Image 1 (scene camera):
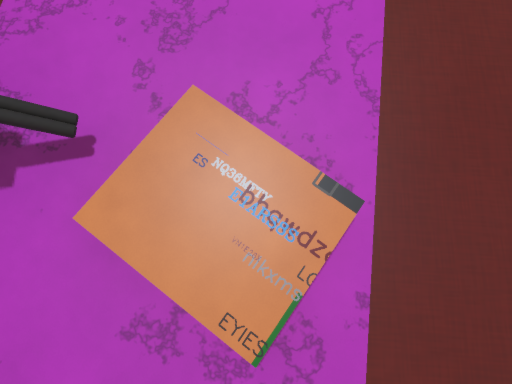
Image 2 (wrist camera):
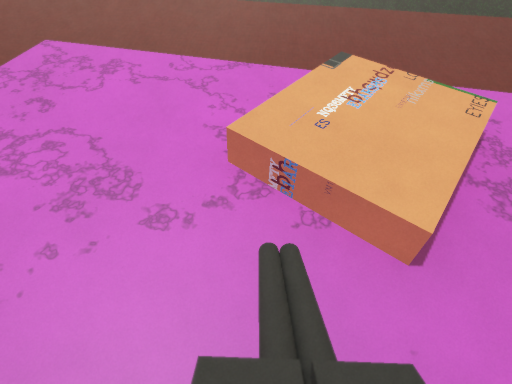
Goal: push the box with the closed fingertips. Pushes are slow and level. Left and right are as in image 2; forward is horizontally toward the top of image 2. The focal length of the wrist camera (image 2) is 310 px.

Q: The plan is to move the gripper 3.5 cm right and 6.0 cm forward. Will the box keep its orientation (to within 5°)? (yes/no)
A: yes

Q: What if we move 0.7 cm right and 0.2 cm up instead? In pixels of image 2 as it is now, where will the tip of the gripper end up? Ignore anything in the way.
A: (296, 251)
